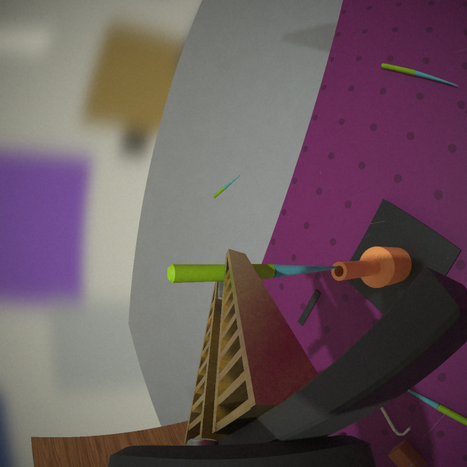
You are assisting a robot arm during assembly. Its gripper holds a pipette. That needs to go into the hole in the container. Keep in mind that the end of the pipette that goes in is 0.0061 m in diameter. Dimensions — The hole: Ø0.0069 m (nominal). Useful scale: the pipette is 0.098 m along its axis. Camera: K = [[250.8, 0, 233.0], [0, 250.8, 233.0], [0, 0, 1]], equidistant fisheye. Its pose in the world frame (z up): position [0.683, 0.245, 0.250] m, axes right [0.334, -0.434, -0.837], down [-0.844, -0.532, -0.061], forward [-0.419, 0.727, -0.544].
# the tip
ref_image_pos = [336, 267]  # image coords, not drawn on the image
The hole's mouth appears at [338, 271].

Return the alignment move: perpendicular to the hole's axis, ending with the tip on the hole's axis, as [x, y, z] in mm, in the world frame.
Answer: [-3.5, 0.3, 0.0]
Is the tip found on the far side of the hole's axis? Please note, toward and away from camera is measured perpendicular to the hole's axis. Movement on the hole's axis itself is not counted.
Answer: no
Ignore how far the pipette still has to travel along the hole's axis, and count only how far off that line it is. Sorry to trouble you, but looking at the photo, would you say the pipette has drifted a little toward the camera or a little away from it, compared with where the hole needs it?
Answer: toward
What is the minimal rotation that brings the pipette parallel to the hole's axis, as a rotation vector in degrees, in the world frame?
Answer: [0, 0, 0]
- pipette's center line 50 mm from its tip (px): [274, 271]
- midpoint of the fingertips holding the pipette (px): [230, 264]
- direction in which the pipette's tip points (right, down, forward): [0.84, 0.06, 0.54]
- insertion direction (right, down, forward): [0.84, 0.06, 0.54]
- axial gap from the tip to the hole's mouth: 6.4 mm
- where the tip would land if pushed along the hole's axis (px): [342, 266]
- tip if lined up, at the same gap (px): [333, 271]
